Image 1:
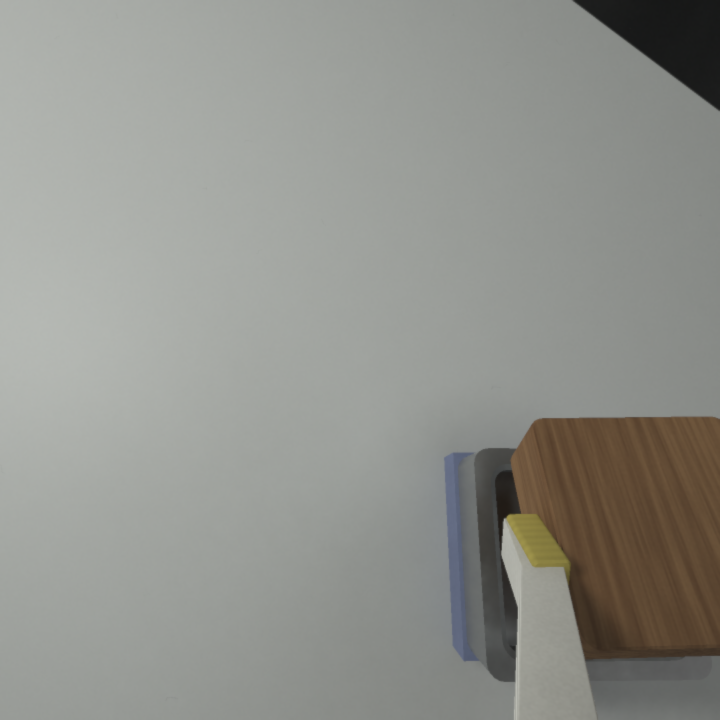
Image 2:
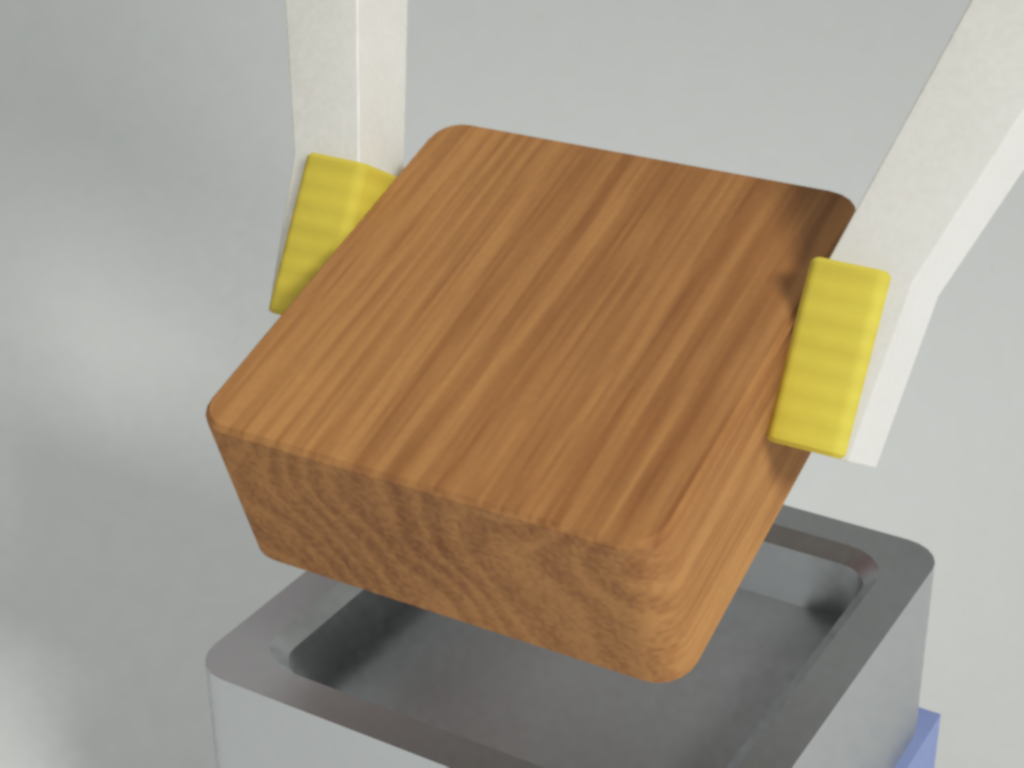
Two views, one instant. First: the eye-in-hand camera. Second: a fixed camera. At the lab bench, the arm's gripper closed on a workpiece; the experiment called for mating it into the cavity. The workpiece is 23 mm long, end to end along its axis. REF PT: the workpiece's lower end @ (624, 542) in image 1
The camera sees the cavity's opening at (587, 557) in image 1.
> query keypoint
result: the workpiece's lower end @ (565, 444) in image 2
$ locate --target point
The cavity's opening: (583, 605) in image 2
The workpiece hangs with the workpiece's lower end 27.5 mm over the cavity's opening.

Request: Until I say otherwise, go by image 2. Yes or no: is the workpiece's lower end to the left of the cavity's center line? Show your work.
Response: Leading end at (565, 444), cavity at (583, 605)
Gap along the axis ≈ 27.5 mm
Pushed straight in, it lands at (564, 632)
Its miss has a component of 19.0 px to the left
Scale that way ≈ 7.74 px/mm
Offset = 19.0 / 7.74 = 2.5 mm
Final answer: Yes
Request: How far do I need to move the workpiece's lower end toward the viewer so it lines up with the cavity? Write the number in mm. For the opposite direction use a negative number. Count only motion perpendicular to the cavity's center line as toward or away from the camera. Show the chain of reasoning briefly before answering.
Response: Image 2: leading end at (565, 444), cavity at (583, 605)
Image 1: leading end at (624, 542), cavity at (587, 557)
Let g be the gap along the axis, d the offset away from image 2's camera, and s the offset to the right in image 2
s ≈ -2.5 mm
In image 2 it looks 19.3 mm out along the axis: 0.83 g + 0.56 d = 19.3
In image 1 it looks -6.2 mm across the axis (down is positive): 0.76 d + 0.65 s = -6.2
Solving: g = 27.3 mm, d = -6.0 mm
Final answer: -6.0
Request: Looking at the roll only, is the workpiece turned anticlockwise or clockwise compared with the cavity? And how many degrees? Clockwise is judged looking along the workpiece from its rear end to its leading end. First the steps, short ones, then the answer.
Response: Across its leading end, its midline runs from (372, 393) to (781, 502)
Matched to the cavity, that would run from (374, 390) to (779, 504)
So it's rolled about 1° anticlockwise
Final answer: Anticlockwise, 1°
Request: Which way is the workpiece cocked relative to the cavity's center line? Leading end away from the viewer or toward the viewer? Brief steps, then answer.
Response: If it were straight, the workpiece would be seen about 61° from end-on
It's seen about 45° from end-on
Its rear end leans 61 - 45 = 16° toward the viewer, so its leading end points away from the viewer
Final answer: Away
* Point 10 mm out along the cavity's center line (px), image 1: (601, 560)
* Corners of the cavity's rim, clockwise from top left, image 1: (495, 469), (656, 469), (687, 653), (509, 655)
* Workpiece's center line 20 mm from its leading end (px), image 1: (659, 520)
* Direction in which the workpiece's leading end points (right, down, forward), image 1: [-0.02, 0.58, 0.81]
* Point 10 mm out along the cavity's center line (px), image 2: (584, 540)
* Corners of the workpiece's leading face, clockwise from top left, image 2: (478, 255), (868, 341), (678, 690), (252, 551)
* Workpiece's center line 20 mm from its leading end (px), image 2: (538, 323)
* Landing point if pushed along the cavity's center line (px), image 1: (582, 536)
